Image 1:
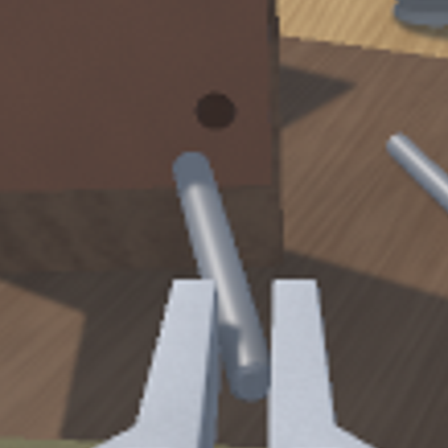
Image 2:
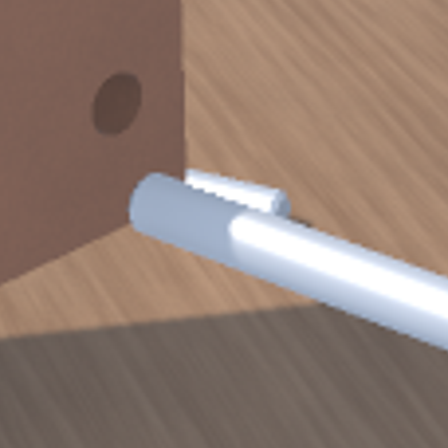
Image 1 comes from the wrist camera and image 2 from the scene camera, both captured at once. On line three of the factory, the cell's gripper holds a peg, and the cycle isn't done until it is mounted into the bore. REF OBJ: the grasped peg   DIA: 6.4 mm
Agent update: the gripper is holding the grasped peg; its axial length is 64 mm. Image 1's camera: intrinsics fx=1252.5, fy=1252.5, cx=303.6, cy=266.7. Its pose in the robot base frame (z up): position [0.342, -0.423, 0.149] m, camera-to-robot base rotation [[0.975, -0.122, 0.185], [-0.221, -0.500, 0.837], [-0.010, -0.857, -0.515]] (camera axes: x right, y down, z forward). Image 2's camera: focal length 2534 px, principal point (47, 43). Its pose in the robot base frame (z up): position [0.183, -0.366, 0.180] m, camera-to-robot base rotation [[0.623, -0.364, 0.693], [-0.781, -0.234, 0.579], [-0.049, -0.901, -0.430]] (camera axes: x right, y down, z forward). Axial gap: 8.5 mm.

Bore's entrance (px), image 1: (215, 111)
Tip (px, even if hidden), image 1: (190, 165)
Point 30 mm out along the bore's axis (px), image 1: (210, 188)
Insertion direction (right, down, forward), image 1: [-0.03, -0.51, 0.86]
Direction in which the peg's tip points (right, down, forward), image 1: [-0.21, -0.52, 0.83]
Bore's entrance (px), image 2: (117, 104)
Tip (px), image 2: (142, 199)
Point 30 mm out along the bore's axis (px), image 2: (322, 201)
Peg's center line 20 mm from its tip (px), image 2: (303, 260)
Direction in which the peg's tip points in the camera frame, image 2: [-0.77, -0.26, 0.58]
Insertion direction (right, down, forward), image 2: [-0.65, -0.30, 0.70]
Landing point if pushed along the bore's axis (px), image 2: (88, 172)
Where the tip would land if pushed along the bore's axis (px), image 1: (192, 144)
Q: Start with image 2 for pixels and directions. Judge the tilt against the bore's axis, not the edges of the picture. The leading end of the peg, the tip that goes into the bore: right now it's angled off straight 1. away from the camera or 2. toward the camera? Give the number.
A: 2
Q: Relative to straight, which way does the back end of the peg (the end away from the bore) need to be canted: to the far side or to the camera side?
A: Camera side
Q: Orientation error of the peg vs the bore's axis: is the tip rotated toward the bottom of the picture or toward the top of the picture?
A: Down
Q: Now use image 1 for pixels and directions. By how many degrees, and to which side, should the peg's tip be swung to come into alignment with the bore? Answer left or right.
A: 10 degrees, right
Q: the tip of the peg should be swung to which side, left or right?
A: right
